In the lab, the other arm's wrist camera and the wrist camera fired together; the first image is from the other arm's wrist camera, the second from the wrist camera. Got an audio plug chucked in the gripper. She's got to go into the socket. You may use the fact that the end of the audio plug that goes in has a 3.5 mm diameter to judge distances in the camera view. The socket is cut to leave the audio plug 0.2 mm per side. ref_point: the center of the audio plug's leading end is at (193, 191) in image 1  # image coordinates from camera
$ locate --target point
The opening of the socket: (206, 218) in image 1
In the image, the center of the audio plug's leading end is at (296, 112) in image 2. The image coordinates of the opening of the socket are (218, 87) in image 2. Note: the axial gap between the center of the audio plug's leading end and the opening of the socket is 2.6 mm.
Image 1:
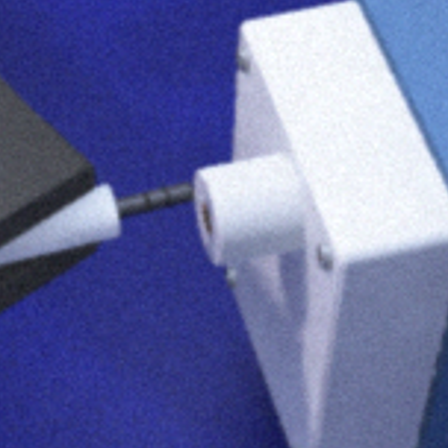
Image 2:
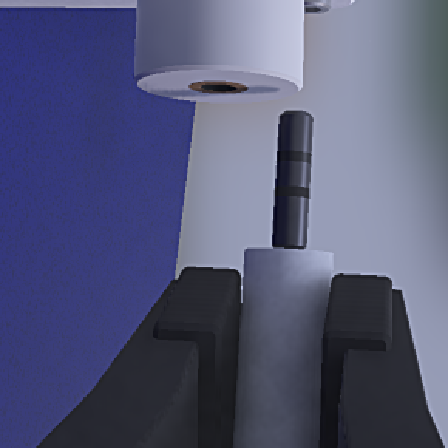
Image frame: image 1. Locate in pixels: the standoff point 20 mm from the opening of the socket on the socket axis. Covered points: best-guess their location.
(94, 242)
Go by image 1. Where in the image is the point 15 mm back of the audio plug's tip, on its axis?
(107, 211)
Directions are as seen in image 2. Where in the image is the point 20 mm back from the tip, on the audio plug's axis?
(285, 312)
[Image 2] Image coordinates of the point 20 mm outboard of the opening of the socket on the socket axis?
(212, 285)
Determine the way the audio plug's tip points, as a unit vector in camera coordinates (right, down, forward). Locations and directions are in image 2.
[0.05, -0.98, 0.18]
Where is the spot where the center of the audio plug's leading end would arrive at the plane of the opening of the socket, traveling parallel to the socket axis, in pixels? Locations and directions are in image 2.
(296, 87)
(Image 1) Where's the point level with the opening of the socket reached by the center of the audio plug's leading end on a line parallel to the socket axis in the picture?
(207, 188)
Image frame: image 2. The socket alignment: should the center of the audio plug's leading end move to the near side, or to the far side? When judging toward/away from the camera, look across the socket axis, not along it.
far side
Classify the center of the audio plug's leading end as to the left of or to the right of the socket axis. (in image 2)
right
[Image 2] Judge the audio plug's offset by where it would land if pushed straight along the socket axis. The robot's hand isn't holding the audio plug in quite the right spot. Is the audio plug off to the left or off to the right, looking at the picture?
It's off to the right.
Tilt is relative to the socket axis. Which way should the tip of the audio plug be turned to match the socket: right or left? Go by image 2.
Left
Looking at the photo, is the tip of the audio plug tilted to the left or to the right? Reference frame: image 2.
To the right.
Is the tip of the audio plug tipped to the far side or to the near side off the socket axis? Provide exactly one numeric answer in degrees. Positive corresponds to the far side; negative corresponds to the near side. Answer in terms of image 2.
-1
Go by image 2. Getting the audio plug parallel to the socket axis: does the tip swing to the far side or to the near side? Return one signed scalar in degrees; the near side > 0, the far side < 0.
-1
